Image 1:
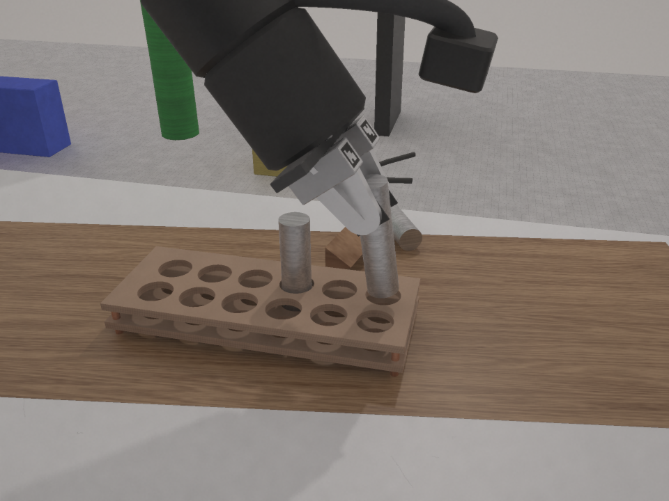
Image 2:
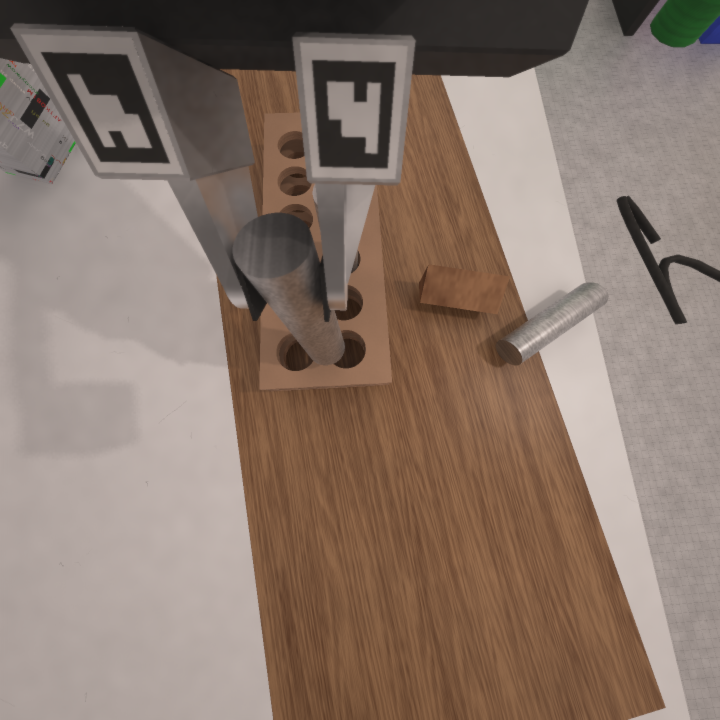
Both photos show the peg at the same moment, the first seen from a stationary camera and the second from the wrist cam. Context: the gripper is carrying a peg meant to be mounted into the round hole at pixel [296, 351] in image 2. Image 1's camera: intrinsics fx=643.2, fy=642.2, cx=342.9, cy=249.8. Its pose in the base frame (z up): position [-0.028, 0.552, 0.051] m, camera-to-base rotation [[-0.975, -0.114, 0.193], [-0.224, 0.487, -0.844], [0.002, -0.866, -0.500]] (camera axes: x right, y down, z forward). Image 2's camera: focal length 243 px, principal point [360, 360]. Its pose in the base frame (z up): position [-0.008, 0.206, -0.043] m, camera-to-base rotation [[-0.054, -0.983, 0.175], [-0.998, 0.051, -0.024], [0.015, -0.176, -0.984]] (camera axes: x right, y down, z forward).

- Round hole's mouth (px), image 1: [375, 321]
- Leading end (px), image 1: [383, 288]
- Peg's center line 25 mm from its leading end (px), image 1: [379, 255]
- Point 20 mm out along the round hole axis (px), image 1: [375, 293]
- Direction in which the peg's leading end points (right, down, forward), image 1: [0.13, 0.85, 0.52]
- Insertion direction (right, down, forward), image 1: [0.00, 0.87, 0.50]
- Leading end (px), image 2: [326, 347]
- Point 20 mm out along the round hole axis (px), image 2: [286, 343]
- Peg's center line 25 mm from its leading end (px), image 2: [316, 328]
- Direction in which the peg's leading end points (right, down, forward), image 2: [0.05, 0.29, 0.95]
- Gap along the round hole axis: 11.5 mm
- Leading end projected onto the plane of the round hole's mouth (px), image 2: [328, 352]
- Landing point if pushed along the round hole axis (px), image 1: [382, 304]

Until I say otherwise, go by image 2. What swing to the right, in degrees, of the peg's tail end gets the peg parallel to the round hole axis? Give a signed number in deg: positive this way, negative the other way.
3.6

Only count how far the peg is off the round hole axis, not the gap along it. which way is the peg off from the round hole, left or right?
right

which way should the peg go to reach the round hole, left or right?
left

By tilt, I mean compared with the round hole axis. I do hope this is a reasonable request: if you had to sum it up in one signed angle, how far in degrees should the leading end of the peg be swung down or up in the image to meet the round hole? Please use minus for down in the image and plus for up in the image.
+7.0°

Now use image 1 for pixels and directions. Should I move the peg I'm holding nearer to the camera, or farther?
I should move it nearer.
